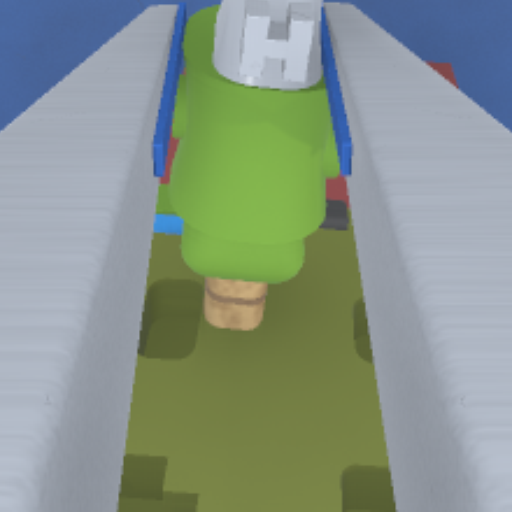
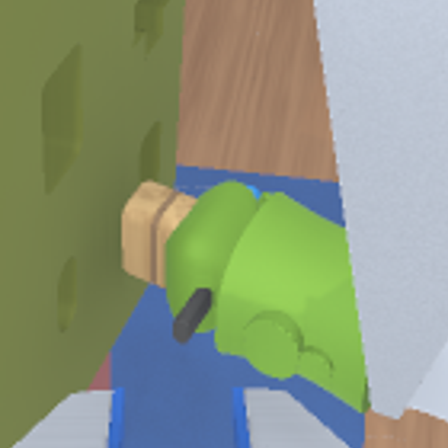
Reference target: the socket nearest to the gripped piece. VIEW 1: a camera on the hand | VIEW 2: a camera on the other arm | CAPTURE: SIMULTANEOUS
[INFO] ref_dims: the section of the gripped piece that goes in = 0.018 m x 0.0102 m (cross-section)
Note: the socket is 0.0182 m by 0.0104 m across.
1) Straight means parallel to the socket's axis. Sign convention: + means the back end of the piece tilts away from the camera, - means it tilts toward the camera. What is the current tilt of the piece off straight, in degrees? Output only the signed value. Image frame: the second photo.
-5
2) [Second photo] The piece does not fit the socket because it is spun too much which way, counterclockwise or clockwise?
counterclockwise
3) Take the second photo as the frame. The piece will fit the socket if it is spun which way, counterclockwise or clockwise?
clockwise
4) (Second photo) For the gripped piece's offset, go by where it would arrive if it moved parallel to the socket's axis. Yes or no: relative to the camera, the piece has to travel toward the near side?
No
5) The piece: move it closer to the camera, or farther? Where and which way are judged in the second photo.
Farther
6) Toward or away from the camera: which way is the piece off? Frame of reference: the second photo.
Toward the camera
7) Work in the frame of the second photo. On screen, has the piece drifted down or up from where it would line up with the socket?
Down
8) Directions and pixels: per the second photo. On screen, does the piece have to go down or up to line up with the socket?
Up
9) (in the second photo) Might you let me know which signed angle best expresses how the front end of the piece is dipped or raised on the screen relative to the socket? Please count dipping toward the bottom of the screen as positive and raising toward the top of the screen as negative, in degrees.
-5°
